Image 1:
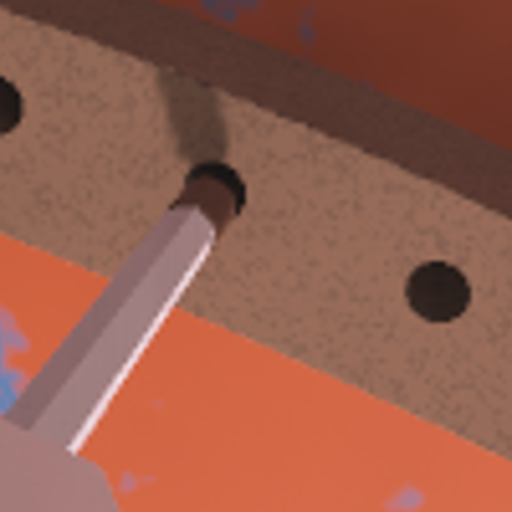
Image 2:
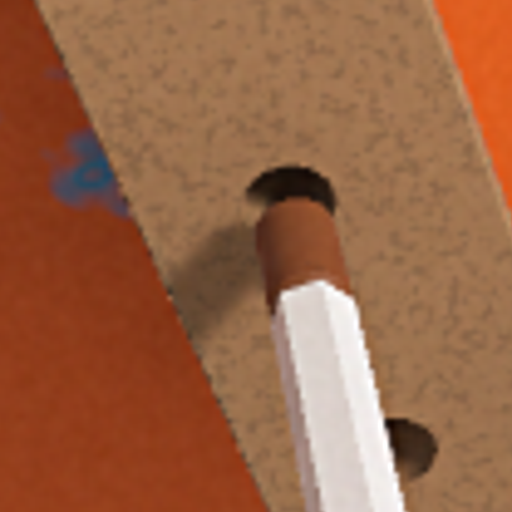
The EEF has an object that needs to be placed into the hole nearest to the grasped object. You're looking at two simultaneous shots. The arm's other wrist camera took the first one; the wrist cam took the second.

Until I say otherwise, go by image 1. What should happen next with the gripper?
It's lined up and straight, so push it straight in.
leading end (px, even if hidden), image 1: [209, 201]
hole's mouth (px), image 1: [213, 192]
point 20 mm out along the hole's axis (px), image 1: [175, 245]
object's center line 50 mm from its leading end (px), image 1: [86, 370]
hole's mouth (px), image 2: [288, 204]
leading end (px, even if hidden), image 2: [293, 224]
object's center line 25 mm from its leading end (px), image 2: [337, 429]
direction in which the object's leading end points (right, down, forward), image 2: [-0.01, -0.45, 0.89]
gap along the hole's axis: 3 mm
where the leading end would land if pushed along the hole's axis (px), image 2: [289, 202]
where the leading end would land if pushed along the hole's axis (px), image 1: [215, 194]
